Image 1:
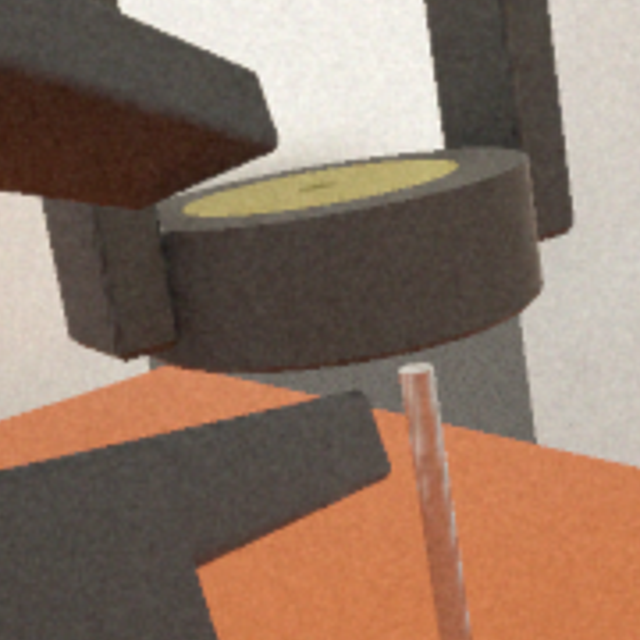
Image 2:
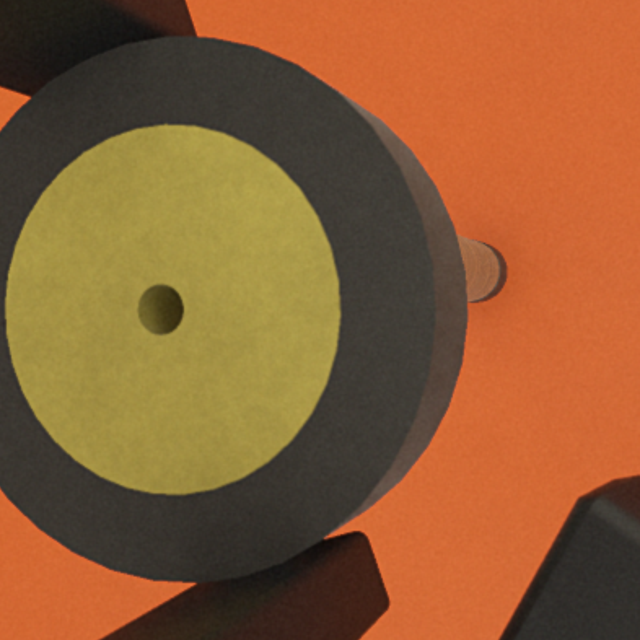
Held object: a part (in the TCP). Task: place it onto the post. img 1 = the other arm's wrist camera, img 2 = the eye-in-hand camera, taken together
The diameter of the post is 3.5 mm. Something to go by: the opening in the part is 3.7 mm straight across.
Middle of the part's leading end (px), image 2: [227, 309]
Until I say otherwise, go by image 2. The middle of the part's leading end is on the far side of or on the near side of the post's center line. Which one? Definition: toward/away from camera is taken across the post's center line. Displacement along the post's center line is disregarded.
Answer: Near side
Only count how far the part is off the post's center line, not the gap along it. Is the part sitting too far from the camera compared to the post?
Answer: No
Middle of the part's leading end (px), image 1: [338, 315]
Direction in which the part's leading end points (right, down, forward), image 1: [0.17, 0.97, 0.19]
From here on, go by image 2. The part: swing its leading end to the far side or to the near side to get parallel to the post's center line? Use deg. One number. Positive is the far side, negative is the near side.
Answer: 0
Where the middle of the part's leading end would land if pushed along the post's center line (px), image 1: [349, 383]
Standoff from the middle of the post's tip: 7.1 mm
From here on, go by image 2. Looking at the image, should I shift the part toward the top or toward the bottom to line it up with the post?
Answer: Shift it toward the top of the image.
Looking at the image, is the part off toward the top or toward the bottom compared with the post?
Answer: It's off toward the bottom of the image.
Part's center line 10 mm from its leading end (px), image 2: [178, 309]
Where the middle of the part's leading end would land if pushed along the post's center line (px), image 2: [257, 309]
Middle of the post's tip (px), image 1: [416, 368]
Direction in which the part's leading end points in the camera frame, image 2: [0.43, 0.00, 0.90]
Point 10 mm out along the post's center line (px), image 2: [208, 222]
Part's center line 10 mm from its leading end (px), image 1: [323, 217]
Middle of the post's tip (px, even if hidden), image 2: [252, 230]
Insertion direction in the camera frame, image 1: [0.17, 0.97, 0.19]
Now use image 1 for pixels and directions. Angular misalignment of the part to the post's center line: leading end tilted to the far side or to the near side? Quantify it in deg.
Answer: 0°
